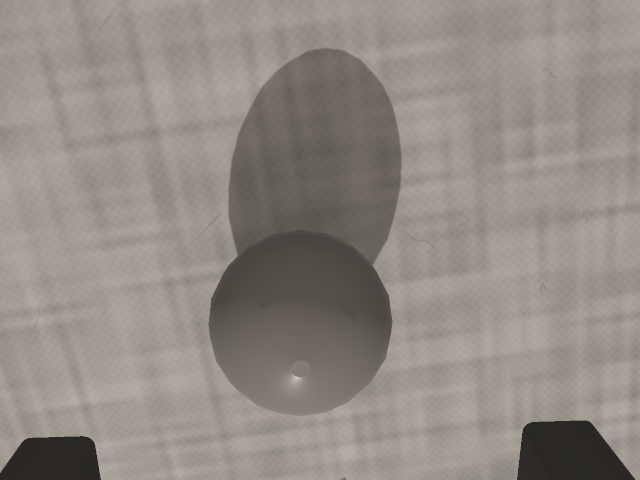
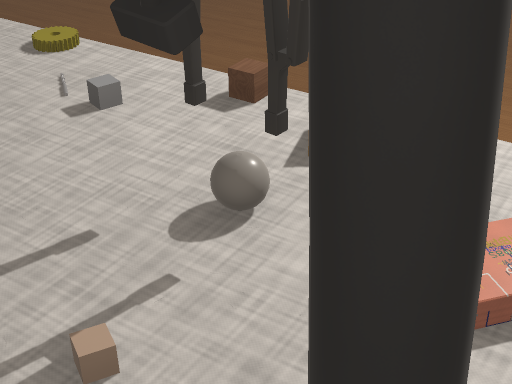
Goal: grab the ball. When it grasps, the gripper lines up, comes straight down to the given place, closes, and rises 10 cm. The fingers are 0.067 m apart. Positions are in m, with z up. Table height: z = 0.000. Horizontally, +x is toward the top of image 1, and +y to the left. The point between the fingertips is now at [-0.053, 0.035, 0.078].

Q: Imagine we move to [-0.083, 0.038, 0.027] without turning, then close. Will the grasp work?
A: No.
